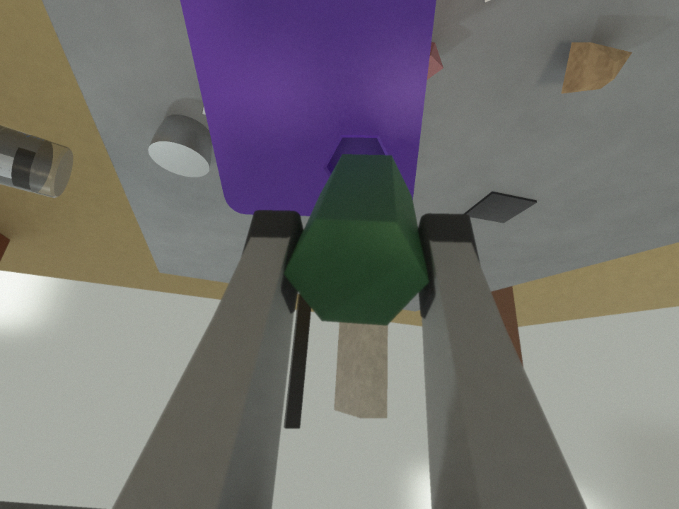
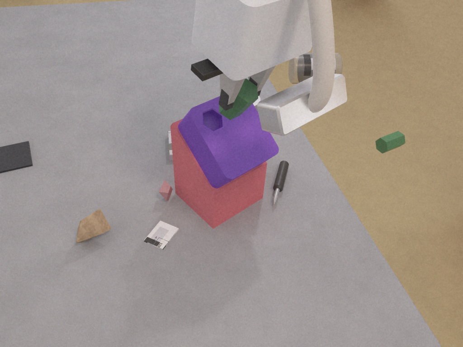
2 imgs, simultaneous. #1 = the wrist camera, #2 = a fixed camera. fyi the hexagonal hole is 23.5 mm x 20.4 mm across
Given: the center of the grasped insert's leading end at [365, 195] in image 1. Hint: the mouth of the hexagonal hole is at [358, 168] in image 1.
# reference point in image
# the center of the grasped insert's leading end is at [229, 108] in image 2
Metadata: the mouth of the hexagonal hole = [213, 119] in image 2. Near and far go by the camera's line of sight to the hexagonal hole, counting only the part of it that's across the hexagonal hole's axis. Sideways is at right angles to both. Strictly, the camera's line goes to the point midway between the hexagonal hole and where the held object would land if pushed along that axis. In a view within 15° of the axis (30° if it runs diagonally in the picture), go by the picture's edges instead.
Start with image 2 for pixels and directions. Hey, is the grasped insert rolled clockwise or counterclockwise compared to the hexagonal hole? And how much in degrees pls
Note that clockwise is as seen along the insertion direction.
0.0°
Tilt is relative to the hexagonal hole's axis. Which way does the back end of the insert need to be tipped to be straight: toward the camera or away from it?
The back end needs to be tipped toward the camera.
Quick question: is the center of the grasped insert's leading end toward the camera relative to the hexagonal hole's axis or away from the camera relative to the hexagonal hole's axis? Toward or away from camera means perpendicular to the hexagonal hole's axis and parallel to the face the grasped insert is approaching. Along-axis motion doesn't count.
toward
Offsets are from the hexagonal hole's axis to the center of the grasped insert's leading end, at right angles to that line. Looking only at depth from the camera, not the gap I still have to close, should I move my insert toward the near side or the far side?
Toward the far side.
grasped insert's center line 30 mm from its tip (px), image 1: [356, 261]
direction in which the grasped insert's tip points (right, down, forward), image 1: [0.10, -0.54, 0.83]
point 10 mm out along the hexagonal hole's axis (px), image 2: [217, 115]
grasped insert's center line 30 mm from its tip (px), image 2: [244, 93]
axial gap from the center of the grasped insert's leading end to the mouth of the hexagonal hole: 37.4 mm
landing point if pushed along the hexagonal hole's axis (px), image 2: [213, 124]
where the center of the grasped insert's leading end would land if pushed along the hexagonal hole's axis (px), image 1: [367, 155]
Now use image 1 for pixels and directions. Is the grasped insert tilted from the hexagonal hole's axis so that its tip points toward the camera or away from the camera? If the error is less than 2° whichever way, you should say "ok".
ok
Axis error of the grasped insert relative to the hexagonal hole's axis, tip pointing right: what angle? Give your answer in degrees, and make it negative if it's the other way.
+1.8
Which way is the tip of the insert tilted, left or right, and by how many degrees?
Right, 1.8 degrees
